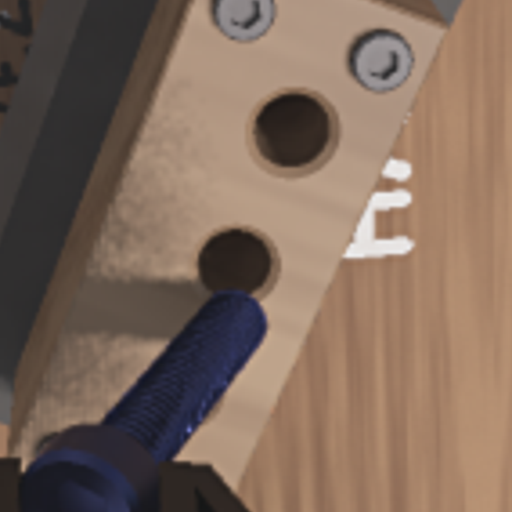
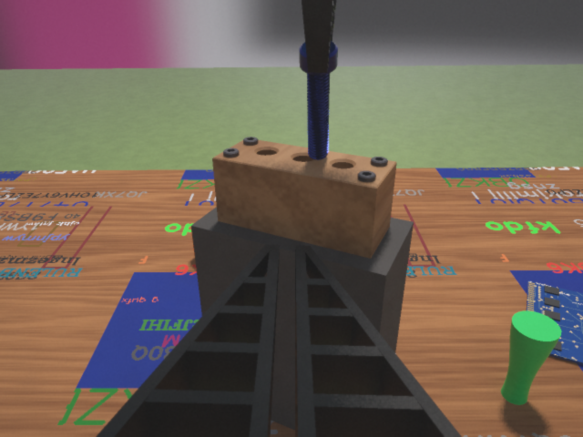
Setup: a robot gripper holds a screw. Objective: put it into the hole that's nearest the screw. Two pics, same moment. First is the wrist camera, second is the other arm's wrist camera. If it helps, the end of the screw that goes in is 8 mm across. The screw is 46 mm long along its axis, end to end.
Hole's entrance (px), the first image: [234, 267]
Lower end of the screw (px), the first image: [235, 320]
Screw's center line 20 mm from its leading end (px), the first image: [174, 395]
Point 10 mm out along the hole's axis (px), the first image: [241, 304]
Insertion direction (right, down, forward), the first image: [0.02, -0.43, 0.90]
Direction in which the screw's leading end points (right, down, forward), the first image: [0.39, -0.40, 0.83]
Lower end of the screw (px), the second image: [318, 153]
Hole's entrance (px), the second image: [303, 157]
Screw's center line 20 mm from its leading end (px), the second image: [318, 112]
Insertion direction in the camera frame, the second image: [0.01, 0.88, 0.47]
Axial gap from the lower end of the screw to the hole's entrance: 1.5 mm
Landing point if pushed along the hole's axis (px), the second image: [317, 157]
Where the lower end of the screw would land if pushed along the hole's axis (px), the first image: [234, 315]
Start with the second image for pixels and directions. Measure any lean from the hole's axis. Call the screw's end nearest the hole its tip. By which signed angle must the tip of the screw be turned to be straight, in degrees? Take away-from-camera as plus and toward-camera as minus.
-22°
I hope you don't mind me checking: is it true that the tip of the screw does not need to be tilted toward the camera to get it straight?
No
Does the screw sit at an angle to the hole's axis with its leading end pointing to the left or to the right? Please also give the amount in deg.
Right, 1°
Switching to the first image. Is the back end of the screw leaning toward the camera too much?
Yes
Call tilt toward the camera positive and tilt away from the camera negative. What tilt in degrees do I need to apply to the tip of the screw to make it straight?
+4°
